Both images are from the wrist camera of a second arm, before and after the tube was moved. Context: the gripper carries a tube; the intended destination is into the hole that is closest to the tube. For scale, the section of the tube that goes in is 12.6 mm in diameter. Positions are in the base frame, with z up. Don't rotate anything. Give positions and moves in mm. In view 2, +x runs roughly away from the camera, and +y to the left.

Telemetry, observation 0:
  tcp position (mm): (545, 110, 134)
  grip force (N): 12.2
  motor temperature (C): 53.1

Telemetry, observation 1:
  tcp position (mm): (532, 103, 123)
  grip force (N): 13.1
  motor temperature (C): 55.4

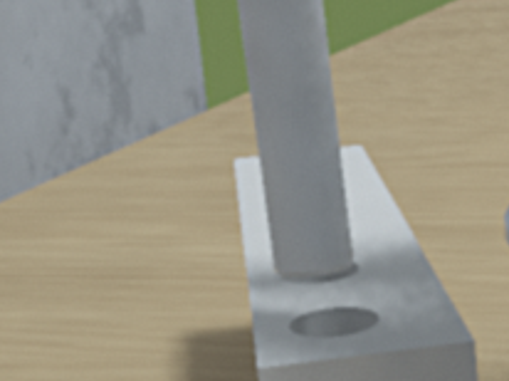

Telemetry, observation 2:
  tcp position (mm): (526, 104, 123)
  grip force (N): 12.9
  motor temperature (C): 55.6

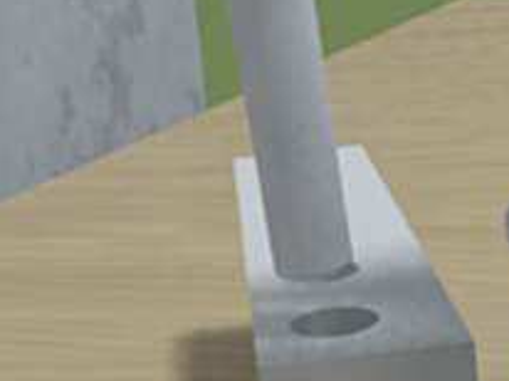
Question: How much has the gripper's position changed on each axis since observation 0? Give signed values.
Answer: (-19, -6, -11)

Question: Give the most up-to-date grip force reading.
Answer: 12.9 N

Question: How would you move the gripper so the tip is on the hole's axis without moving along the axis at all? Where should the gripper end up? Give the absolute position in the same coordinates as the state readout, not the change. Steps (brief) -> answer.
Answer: Now at (526, 104, 123)
Move by (2, -2, 0)
x: 526 + 2 = 528
y: 104 - 2 = 102
z: 123 + 0 = 123
Final answer: (528, 102, 123)
